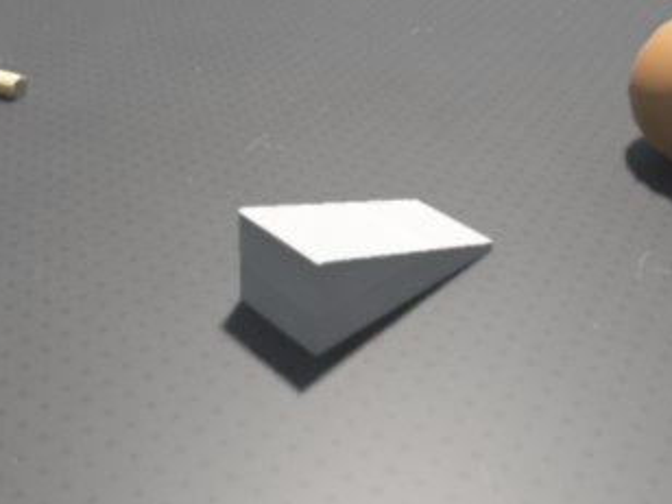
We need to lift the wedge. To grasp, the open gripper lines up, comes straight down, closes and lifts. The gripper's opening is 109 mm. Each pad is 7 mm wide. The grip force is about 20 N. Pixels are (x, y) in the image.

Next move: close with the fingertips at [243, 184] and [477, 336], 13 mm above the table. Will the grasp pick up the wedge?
Yes
